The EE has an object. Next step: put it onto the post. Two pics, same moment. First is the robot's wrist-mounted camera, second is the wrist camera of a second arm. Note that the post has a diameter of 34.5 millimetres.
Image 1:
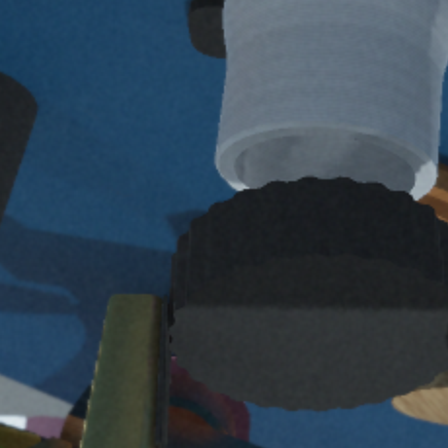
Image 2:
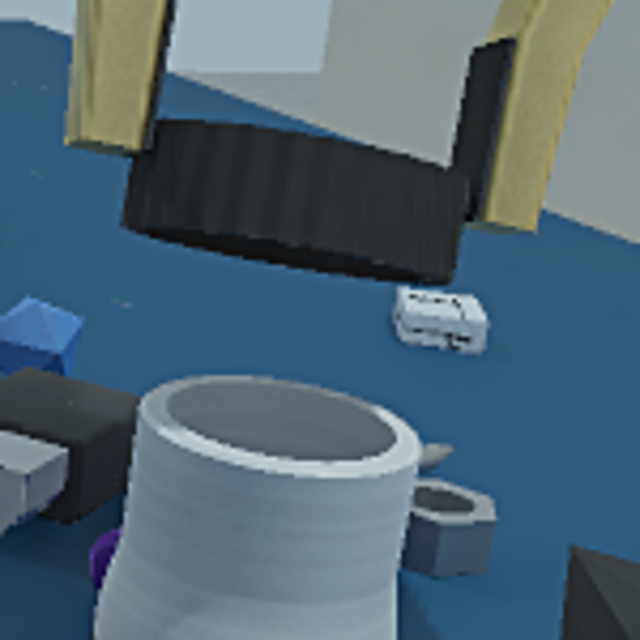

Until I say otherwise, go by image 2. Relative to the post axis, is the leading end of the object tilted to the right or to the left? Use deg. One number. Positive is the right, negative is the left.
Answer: -1
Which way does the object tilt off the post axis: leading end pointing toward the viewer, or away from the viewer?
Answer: Toward
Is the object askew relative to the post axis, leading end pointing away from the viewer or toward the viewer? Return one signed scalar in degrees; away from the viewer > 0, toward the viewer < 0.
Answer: -18
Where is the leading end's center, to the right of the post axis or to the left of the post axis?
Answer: Left
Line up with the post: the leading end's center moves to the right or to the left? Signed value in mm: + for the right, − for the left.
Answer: 2.8
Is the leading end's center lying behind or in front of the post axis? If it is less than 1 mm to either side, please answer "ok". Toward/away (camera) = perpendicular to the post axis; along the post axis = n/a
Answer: Behind
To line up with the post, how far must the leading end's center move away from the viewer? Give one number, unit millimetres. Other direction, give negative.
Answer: -7.7
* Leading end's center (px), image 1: (313, 268)
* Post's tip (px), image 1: (323, 175)
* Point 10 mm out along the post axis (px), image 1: (318, 235)
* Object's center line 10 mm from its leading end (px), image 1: (316, 328)
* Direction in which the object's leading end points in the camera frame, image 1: [0.03, -0.81, 0.58]
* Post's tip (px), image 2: (281, 419)
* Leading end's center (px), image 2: (285, 255)
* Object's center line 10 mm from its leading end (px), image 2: (300, 173)
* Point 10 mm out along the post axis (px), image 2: (294, 341)
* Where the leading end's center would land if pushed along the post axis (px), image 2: (261, 397)
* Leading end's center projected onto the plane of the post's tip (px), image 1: (324, 153)
